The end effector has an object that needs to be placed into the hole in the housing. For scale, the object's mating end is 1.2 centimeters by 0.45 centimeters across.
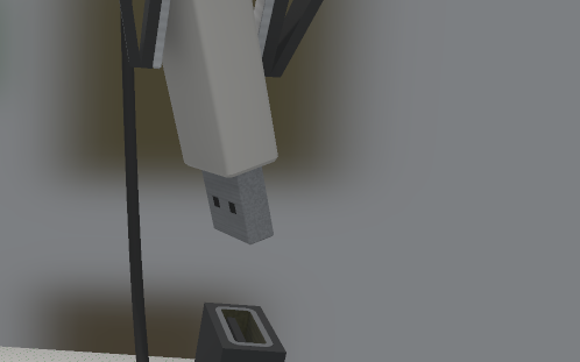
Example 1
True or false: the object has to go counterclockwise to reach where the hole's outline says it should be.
False.
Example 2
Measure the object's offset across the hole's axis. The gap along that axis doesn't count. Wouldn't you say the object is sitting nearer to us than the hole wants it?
No
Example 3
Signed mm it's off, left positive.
2.8 mm
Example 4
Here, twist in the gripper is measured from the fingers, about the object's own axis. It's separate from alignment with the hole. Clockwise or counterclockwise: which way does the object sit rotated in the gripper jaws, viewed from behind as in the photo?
Counterclockwise
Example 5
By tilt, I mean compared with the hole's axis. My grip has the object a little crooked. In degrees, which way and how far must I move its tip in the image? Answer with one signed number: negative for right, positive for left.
19°
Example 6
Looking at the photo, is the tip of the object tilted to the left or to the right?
To the right.
